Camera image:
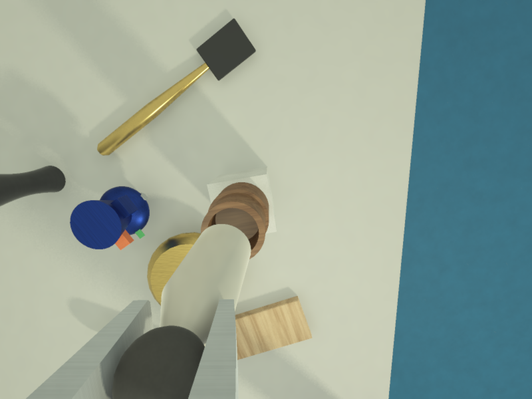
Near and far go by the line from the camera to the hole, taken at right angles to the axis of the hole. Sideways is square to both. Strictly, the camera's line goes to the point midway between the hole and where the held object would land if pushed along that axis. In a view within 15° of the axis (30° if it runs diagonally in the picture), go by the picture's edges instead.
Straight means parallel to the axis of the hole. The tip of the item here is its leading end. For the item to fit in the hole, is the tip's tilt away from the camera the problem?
No
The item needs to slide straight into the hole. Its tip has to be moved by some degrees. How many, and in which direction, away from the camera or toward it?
7 degrees, away from the camera.
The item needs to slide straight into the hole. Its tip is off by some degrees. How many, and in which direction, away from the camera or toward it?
7 degrees, toward the camera.
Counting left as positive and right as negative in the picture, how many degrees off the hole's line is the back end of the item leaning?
2°
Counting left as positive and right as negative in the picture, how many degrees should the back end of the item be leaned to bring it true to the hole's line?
-2°
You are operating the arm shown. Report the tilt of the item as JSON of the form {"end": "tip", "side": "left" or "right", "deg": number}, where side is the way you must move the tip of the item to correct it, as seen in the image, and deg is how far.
{"end": "tip", "side": "left", "deg": 2}
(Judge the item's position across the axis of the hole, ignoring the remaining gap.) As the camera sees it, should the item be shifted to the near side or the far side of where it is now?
the near side
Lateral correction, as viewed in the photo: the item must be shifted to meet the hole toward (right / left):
Right
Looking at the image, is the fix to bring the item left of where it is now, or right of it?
The fix is to bring it right.
